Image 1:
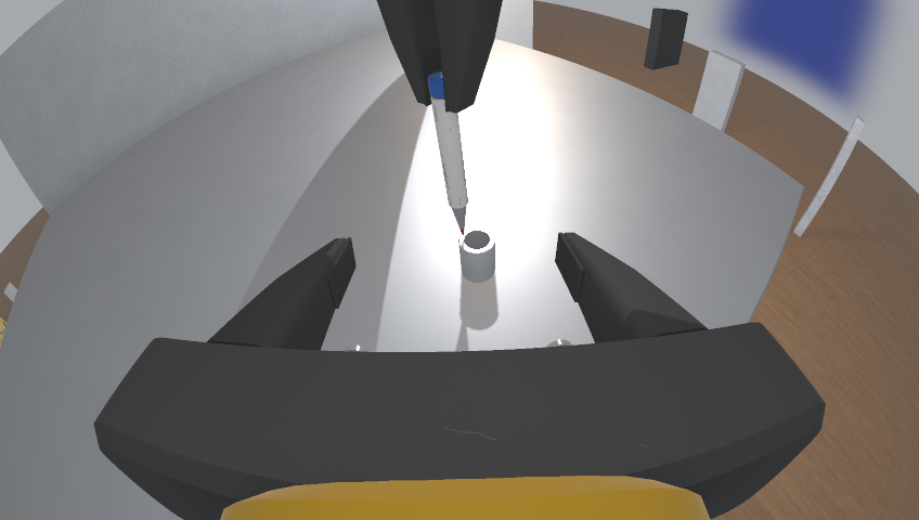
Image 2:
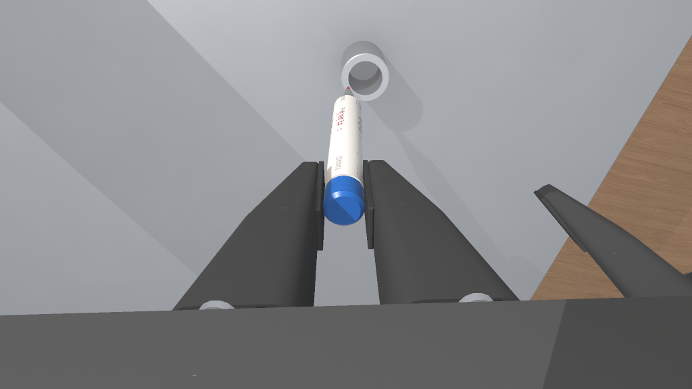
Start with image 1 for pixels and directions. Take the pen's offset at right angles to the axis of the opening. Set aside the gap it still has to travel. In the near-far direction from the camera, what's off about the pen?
It's too far from the camera.
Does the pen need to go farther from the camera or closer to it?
Closer to the camera, by 2.6 mm.
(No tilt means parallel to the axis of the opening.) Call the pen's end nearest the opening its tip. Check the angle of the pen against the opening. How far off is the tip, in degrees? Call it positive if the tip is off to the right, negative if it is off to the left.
+2°
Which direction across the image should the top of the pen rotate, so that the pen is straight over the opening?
Right
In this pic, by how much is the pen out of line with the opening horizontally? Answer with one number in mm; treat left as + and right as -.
+8.0 mm
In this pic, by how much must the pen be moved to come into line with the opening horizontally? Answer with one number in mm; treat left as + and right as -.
-8.0 mm
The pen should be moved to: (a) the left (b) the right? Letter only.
b
